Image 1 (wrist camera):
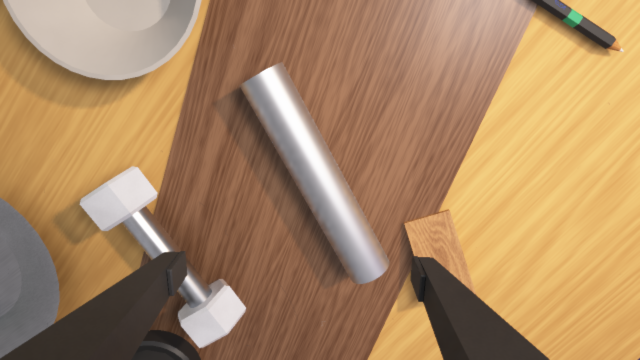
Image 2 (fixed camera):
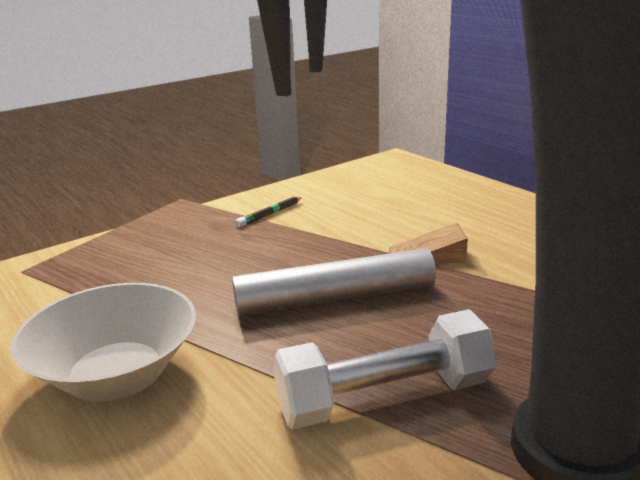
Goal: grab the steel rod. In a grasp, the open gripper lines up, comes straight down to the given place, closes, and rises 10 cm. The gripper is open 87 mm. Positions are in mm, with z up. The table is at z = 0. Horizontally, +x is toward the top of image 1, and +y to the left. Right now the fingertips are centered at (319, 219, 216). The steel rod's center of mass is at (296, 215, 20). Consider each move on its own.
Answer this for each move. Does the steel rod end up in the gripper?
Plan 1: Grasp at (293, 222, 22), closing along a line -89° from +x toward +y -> No
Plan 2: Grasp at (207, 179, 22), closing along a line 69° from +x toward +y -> No
